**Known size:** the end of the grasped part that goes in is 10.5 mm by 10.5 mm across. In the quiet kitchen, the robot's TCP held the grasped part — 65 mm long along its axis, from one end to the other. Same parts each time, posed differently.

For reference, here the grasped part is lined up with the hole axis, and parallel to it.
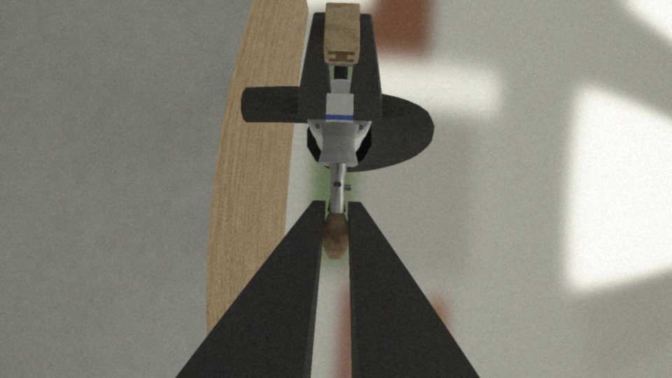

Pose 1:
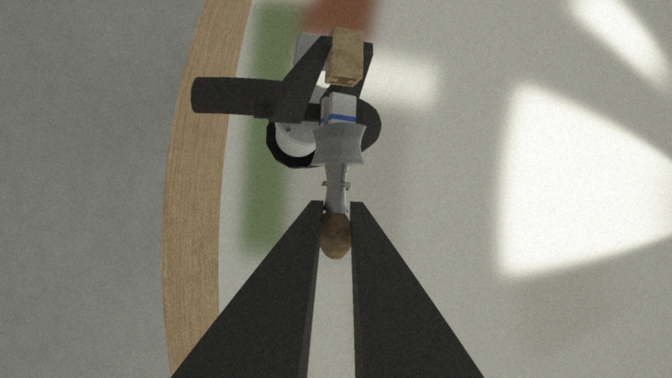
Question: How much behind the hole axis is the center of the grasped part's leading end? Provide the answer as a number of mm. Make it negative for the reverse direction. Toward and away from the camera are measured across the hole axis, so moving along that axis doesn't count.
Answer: -12.5

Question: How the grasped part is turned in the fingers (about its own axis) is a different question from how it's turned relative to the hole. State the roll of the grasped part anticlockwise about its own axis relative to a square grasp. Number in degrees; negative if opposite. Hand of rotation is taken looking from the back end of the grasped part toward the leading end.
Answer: -27.3

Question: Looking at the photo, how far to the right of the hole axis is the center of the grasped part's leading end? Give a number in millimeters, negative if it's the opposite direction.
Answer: -1.5

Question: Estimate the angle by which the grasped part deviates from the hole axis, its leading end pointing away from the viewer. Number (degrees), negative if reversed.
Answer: +2.1

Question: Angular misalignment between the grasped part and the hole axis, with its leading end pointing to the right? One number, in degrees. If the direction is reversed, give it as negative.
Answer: -1.0

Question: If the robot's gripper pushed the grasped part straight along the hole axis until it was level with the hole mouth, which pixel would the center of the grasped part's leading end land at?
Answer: (339, 71)

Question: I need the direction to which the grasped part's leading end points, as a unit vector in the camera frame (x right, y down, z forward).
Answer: [0.03, -1.00, -0.02]

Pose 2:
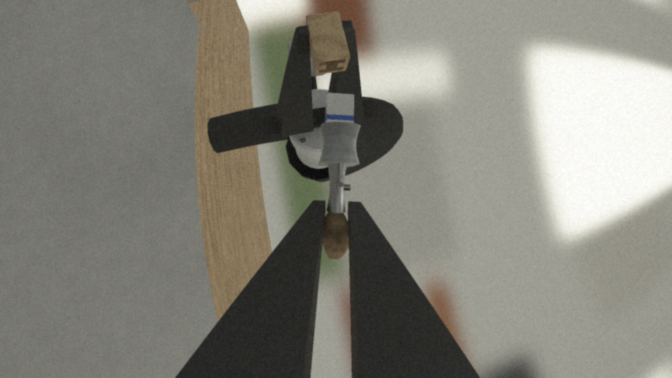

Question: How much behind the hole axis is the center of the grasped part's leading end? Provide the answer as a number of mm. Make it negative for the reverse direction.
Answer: -2.2

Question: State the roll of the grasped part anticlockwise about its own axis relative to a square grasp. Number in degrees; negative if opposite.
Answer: -6.2

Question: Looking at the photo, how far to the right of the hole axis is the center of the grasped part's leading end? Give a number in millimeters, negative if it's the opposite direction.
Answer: +0.4

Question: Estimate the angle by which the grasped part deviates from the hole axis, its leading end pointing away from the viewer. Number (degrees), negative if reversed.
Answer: -0.2

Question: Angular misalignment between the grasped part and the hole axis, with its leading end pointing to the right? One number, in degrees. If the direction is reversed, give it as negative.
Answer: +13.0

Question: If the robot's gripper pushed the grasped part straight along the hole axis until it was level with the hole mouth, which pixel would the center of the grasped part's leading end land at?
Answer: (332, 63)

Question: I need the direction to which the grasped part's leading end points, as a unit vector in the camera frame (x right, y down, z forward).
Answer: [0.03, -1.00, -0.02]

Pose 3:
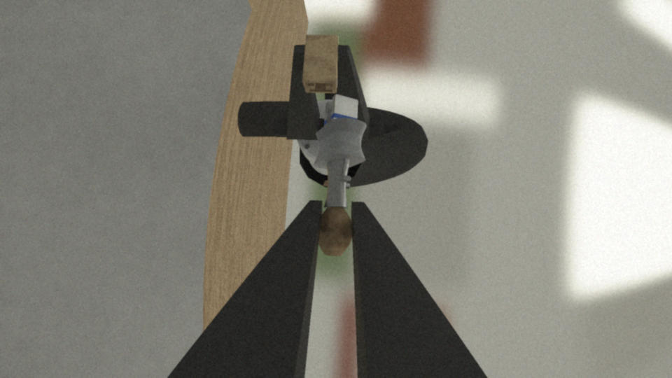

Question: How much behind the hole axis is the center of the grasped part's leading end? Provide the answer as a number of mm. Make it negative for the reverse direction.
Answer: -2.2

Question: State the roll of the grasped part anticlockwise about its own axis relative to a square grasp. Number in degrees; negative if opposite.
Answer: -24.6

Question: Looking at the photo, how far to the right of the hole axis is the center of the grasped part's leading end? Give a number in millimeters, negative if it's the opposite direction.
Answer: +9.7

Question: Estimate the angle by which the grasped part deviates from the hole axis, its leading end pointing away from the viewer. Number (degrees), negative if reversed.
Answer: +7.6

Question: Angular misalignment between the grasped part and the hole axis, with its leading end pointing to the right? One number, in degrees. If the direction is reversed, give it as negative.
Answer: +1.8

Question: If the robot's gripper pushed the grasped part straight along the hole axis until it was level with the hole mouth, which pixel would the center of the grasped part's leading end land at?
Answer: (342, 86)

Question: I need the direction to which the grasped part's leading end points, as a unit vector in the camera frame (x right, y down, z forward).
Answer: [0.06, -0.99, 0.15]

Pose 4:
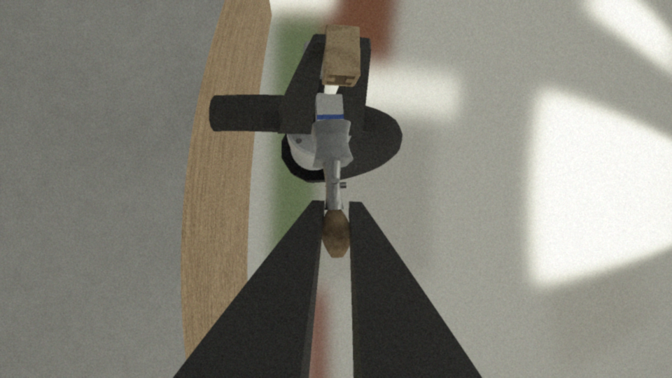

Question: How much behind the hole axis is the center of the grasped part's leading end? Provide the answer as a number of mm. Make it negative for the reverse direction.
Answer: -0.2

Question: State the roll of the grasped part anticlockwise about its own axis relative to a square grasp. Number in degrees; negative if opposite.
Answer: -6.8

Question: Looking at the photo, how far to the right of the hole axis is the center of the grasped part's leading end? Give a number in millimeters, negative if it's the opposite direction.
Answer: -5.1

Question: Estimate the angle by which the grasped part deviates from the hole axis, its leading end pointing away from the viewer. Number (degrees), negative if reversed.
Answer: +3.6

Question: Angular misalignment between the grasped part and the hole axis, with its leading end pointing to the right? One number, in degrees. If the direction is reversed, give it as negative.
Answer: -3.9

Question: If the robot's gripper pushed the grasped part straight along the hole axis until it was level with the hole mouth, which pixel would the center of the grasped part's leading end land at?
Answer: (328, 79)

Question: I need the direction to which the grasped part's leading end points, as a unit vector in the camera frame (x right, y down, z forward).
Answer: [-0.06, -1.00, 0.06]

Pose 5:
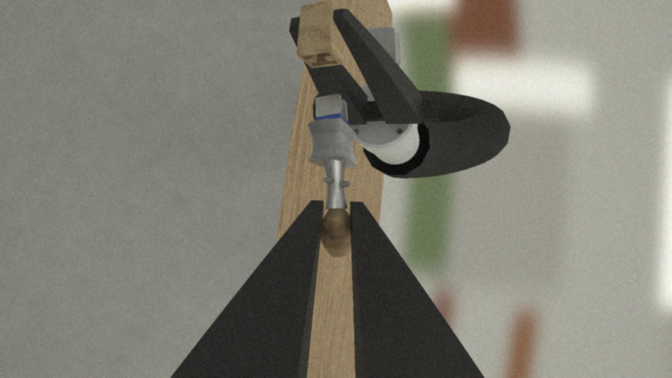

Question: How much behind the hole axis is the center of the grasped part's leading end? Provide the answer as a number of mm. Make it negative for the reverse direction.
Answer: +12.1

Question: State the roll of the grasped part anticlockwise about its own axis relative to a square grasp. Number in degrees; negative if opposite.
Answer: +19.0

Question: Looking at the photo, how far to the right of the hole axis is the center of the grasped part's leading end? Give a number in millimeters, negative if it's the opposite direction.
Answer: +5.2

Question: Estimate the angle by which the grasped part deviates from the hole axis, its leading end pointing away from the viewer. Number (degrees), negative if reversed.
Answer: +6.9

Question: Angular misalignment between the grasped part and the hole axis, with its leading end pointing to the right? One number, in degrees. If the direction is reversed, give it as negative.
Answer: -4.4

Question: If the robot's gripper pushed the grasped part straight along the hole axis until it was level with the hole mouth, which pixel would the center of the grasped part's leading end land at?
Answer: (332, 71)

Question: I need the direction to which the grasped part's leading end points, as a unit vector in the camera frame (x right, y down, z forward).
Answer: [-0.05, -0.99, 0.10]

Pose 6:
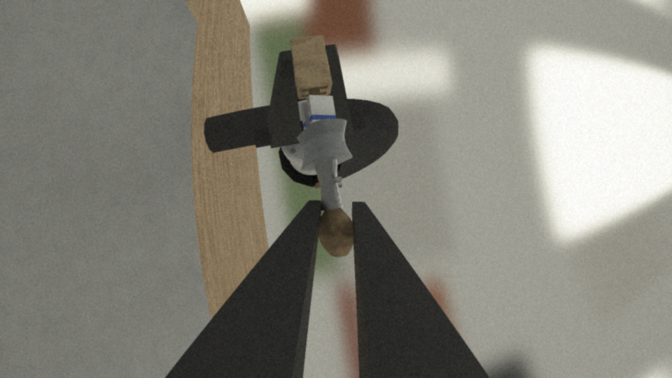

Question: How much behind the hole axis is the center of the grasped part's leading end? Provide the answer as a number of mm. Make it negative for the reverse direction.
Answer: -2.0

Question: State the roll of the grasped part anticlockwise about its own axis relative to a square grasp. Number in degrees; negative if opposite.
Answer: -26.0

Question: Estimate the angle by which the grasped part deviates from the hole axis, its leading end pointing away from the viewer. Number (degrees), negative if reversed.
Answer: +5.0

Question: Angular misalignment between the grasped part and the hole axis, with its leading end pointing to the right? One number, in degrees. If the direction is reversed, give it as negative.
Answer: +1.4

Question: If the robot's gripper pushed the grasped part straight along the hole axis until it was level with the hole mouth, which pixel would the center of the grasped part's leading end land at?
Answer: (314, 90)

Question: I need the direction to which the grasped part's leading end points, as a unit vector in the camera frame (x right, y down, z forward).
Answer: [-0.15, -0.99, 0.07]

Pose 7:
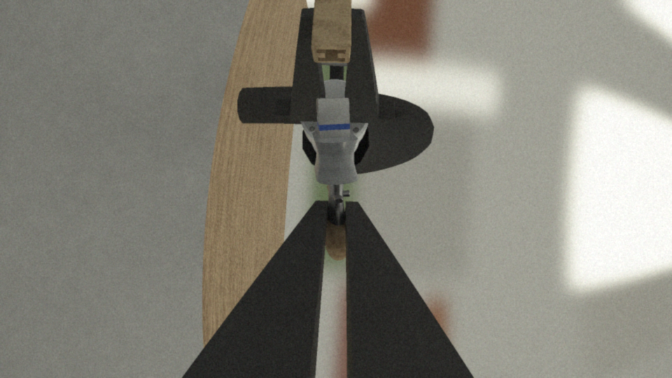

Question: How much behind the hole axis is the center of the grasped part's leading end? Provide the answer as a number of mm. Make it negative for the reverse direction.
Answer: -5.5

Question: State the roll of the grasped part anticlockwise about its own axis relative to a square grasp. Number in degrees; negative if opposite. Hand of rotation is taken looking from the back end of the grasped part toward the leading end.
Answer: -8.3

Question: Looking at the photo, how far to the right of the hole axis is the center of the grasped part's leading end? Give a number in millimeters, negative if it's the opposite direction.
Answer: +0.9

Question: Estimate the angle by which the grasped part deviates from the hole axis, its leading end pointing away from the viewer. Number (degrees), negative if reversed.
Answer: -19.3

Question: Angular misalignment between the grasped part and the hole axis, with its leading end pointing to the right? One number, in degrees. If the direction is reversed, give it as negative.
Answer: -4.3

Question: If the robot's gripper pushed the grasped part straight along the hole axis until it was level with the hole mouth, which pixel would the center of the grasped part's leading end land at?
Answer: (333, 49)

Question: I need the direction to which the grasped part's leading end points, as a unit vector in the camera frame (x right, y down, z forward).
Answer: [-0.04, -0.94, -0.35]
